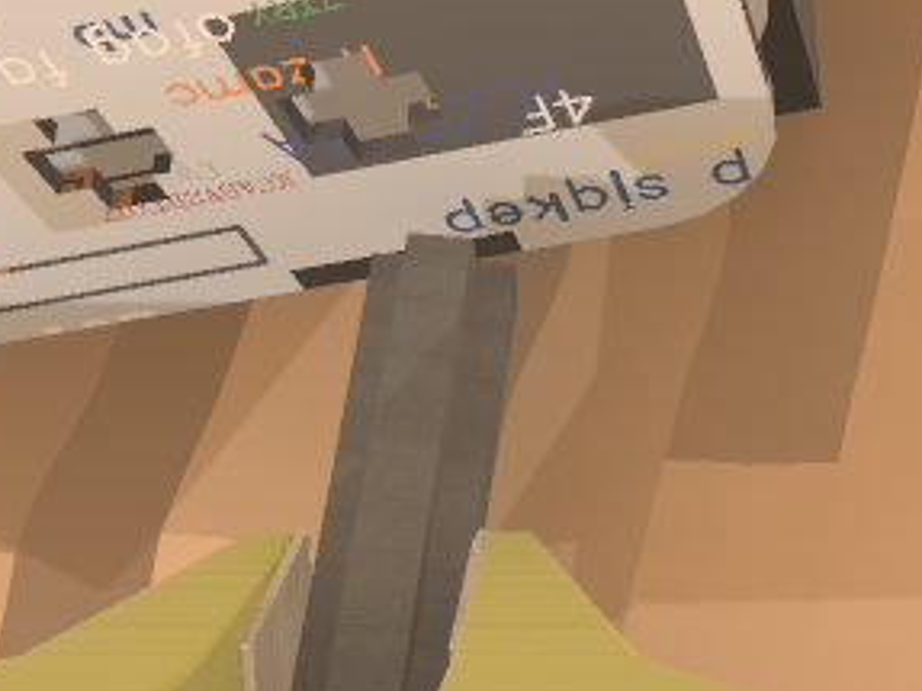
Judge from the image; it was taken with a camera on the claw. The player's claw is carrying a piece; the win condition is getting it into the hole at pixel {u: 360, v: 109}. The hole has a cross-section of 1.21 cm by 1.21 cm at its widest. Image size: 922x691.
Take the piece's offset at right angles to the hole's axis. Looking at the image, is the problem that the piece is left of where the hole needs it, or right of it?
It's right of it.

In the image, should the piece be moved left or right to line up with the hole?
Left

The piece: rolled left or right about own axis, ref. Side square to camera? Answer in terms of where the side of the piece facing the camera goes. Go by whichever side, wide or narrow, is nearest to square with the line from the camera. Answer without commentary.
Left

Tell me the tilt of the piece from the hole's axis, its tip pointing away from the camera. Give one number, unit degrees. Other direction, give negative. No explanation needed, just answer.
-2

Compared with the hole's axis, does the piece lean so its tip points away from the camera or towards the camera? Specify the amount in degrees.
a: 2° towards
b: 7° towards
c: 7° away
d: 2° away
a

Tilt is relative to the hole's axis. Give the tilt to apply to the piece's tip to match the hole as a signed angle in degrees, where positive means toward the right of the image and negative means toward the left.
-5°

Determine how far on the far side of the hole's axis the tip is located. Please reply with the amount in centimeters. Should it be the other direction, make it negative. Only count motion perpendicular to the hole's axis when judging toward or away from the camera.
0.9

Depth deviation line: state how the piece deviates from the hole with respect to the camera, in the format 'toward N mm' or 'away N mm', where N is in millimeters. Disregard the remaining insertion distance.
away 9 mm

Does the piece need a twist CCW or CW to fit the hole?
It needs a 16° twist CCW.

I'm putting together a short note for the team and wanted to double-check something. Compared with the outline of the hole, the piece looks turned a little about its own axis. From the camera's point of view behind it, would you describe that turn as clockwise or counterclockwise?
Clockwise

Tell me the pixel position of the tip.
(446,276)

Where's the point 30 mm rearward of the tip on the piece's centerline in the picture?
(391,607)

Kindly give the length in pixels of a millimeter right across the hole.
12.7

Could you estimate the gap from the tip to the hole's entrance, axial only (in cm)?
0.9 cm

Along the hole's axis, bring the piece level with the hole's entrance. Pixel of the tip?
(451,189)

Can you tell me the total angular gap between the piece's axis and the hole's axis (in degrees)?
6°
